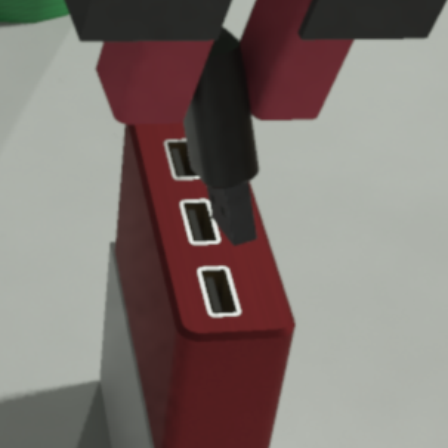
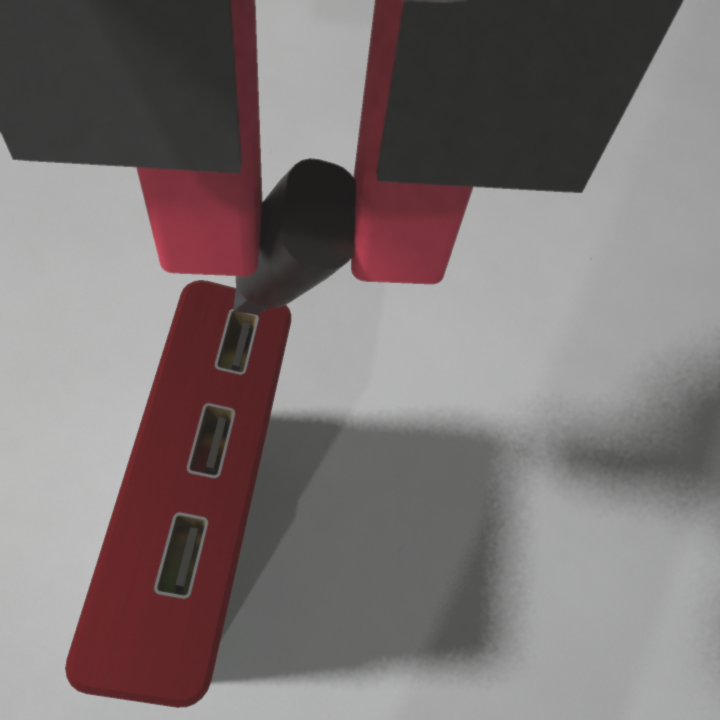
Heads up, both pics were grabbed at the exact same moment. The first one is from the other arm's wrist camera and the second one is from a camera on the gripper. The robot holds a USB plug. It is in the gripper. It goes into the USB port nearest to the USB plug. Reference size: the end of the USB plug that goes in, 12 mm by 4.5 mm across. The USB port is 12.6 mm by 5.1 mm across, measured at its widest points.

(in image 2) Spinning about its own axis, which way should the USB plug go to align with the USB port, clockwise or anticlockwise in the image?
It should go clockwise.

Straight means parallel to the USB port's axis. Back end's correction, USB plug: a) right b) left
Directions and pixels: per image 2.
b

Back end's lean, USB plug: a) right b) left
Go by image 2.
a

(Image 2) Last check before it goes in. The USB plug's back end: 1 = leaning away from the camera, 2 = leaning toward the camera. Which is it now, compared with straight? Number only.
2

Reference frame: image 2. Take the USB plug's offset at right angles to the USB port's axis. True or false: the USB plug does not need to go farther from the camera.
True

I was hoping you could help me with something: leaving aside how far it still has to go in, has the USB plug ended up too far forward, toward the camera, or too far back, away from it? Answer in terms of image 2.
back

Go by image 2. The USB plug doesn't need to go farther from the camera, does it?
No, it doesn't.
